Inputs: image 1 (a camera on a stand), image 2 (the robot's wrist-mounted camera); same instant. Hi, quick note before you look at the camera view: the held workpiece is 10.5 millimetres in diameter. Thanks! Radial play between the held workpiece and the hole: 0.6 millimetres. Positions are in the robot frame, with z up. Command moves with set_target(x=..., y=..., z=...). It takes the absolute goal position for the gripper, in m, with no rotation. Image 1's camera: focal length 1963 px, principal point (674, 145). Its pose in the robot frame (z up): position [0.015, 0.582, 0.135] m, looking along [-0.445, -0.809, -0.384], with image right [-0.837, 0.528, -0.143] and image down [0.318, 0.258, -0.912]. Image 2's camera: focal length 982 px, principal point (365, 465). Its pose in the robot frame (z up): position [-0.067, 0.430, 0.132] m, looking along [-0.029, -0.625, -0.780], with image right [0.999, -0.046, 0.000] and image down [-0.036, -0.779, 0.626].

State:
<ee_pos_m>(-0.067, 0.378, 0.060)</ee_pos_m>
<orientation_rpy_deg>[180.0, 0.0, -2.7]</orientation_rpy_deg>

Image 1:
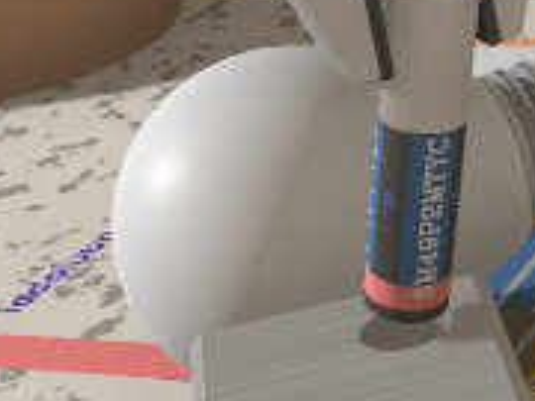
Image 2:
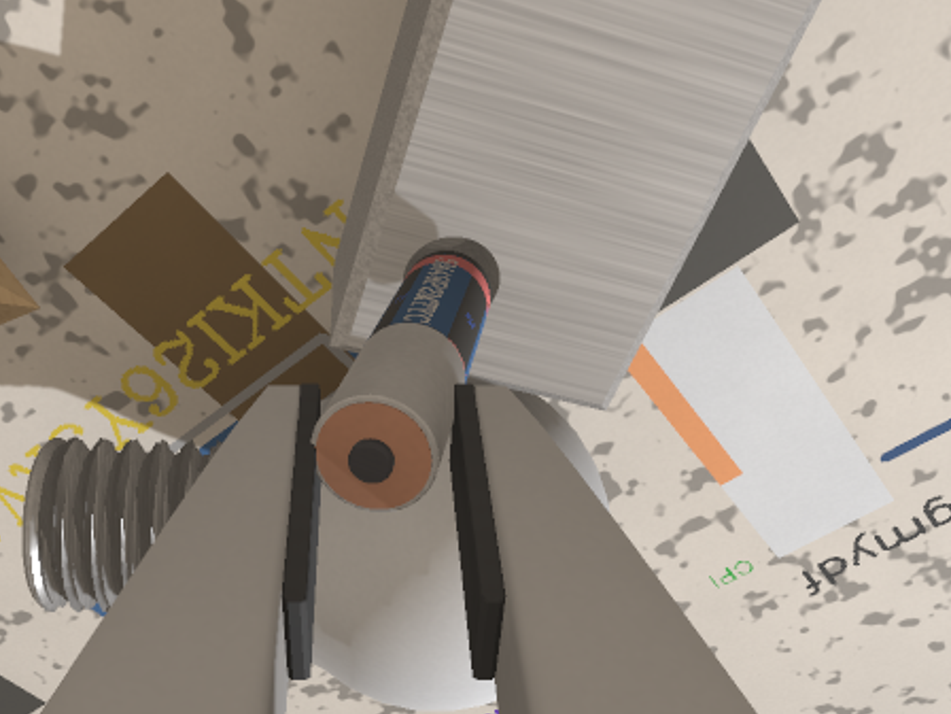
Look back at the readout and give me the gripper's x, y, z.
(-0.067, 0.378, 0.060)

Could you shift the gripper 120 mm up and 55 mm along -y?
set_target(x=-0.067, y=0.323, z=0.180)

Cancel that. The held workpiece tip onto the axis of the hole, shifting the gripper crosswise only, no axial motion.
set_target(x=-0.066, y=0.378, z=0.060)
